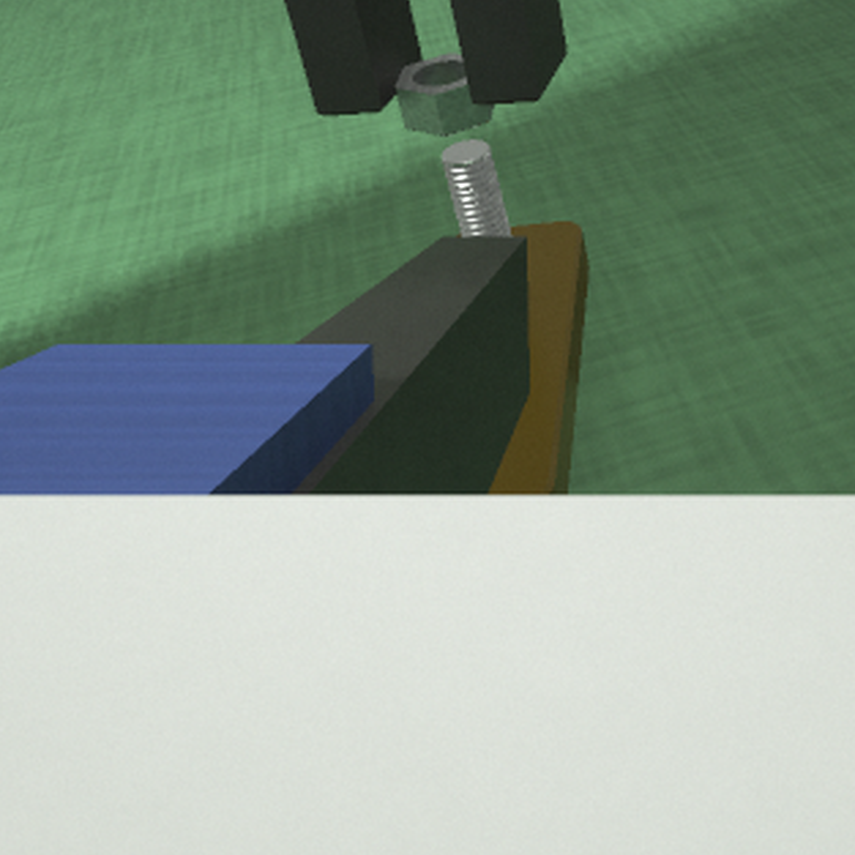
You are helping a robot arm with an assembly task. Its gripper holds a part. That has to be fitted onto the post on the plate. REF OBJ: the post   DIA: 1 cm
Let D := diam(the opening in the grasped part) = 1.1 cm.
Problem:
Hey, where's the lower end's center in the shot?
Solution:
x=451, y=114
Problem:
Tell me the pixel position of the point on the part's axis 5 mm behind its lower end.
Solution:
x=446, y=90
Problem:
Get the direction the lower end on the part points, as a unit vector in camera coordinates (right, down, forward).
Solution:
[0.10, 0.82, 0.56]
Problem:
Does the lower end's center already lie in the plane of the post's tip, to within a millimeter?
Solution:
No
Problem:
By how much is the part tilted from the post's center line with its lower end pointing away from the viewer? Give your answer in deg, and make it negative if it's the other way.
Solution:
1
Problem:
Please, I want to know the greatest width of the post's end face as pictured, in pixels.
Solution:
50 px
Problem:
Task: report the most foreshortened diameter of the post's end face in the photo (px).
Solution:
22 px
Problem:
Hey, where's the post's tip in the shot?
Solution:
x=465, y=151
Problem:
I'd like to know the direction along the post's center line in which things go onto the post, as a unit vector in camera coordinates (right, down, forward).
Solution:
[0.13, 0.82, 0.56]
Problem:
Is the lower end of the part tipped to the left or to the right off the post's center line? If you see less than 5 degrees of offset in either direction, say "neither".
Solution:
neither
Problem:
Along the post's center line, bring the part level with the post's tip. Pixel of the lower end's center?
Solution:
x=462, y=155
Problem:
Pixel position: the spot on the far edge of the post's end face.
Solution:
x=462, y=140
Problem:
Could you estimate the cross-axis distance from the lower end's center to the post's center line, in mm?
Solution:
1.7 mm
